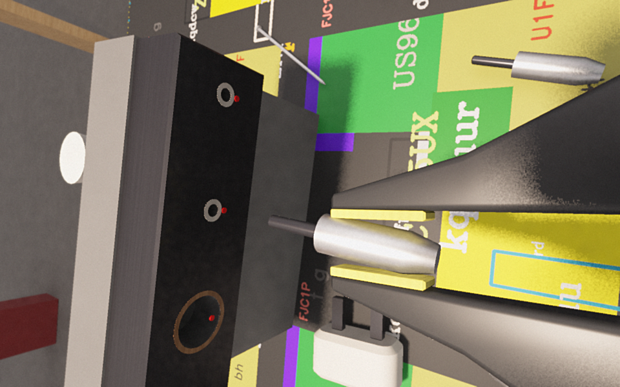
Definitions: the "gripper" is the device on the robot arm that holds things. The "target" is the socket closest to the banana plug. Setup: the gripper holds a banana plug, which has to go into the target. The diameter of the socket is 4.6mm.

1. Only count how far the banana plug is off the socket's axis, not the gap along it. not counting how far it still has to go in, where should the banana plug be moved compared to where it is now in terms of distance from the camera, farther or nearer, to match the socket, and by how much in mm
farther, 2.0 mm
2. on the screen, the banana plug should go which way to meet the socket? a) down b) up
a
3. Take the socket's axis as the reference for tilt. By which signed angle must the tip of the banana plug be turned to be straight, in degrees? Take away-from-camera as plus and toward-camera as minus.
+3°
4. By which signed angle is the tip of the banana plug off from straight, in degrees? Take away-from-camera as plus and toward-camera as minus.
-3°
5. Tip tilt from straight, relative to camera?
3° toward the camera.
